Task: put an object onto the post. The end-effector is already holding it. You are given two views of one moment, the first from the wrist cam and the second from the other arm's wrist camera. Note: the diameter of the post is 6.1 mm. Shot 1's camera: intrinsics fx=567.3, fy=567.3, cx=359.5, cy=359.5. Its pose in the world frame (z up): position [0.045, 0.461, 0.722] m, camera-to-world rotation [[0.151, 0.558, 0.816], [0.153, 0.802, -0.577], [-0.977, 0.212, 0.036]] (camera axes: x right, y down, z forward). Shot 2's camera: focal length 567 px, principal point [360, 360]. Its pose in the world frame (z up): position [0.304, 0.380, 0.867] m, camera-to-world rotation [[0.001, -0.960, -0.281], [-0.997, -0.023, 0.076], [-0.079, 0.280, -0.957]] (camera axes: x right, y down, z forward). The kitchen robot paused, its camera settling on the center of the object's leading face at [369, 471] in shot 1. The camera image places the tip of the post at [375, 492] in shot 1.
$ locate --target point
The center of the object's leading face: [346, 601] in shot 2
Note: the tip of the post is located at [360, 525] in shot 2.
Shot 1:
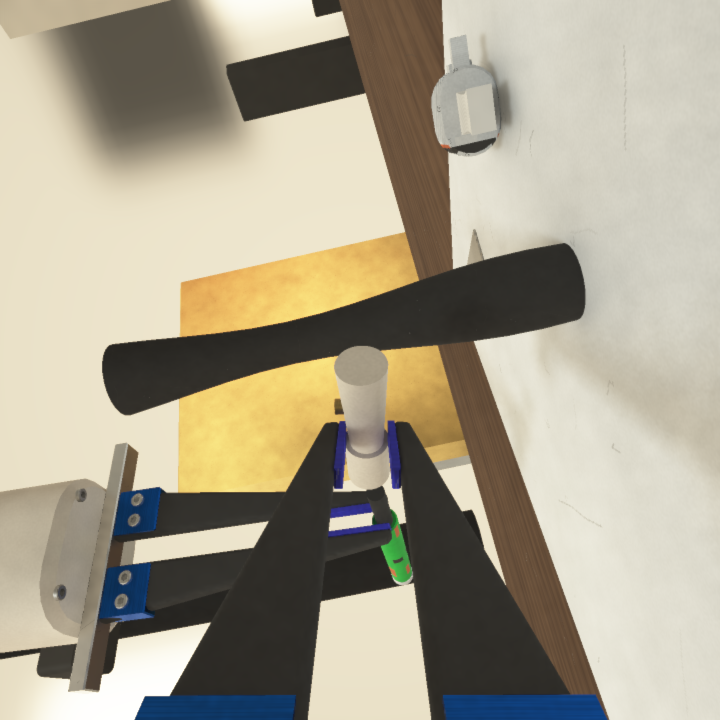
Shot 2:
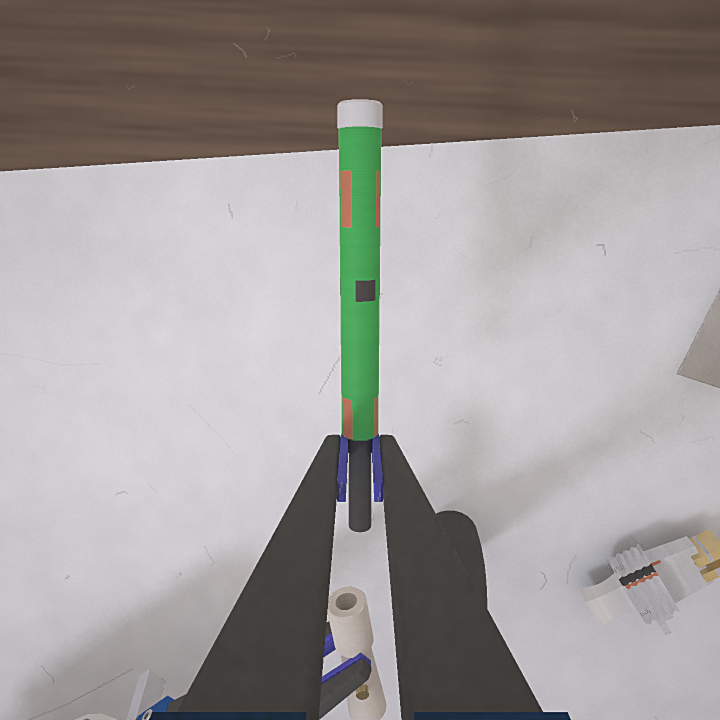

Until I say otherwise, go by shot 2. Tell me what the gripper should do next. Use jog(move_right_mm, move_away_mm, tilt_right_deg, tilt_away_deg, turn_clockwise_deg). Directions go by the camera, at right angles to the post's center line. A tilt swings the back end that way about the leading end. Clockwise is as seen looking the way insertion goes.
jog(3.9, -1.0, -8, -6, 0)
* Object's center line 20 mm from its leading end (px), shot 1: [365, 429]
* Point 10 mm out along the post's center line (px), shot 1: [371, 480]
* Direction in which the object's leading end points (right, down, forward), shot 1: [0.05, 0.68, 0.73]
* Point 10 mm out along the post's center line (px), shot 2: [360, 557]
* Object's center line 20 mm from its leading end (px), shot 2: [356, 651]
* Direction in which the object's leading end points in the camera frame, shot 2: [-0.14, -0.91, -0.38]
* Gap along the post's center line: 25 mm
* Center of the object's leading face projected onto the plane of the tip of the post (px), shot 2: [345, 523]
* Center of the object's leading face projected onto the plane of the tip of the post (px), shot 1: [379, 503]
